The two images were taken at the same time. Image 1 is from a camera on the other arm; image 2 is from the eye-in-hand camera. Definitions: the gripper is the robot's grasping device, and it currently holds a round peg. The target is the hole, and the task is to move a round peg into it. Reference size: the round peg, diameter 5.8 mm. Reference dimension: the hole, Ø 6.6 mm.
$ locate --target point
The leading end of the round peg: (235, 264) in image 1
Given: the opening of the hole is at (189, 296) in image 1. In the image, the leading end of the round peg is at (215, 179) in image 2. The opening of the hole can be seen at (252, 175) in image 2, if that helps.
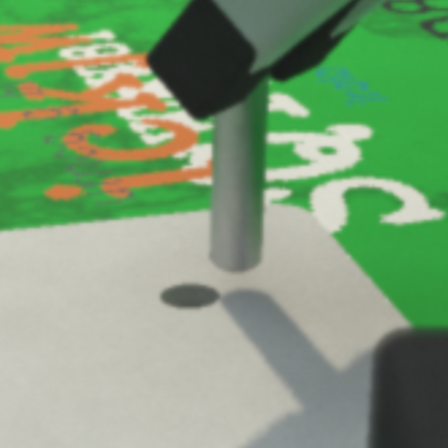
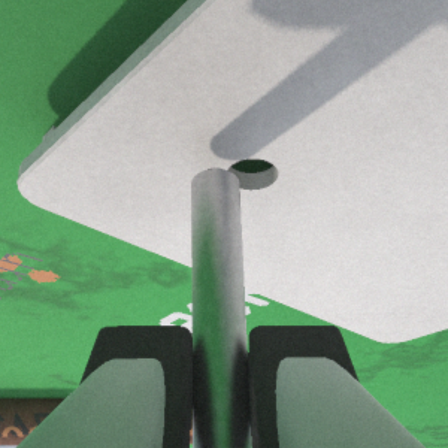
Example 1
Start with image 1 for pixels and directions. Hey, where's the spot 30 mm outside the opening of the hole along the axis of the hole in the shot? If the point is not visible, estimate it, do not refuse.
(184, 26)
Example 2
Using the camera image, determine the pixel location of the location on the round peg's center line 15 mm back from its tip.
(239, 136)
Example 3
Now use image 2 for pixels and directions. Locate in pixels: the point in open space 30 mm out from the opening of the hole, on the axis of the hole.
(258, 407)
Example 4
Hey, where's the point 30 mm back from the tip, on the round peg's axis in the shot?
(221, 422)
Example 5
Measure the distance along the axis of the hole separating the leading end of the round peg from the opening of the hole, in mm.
3 mm
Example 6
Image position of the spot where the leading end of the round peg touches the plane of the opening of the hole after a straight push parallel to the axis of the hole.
(215, 160)
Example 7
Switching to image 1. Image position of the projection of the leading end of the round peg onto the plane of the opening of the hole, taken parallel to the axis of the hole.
(235, 287)
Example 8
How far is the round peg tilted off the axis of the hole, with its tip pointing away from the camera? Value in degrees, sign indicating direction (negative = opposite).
3
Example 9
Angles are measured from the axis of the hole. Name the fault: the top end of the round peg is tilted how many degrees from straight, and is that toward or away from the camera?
3 degrees toward the camera
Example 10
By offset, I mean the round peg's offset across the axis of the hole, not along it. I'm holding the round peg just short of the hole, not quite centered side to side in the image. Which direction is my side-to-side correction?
Leftward.
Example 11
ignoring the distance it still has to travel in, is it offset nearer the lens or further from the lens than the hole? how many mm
further from the lens, 2 mm
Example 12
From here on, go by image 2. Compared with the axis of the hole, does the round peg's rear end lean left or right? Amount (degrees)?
right, 1 degree
